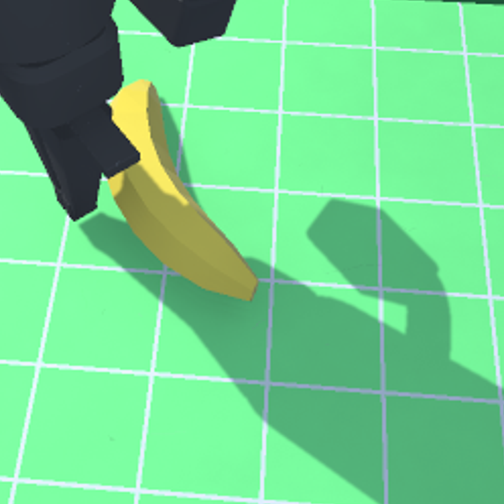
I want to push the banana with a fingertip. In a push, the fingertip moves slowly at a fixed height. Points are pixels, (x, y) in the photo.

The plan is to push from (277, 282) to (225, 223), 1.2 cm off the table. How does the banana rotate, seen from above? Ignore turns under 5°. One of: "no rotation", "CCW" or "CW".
no rotation
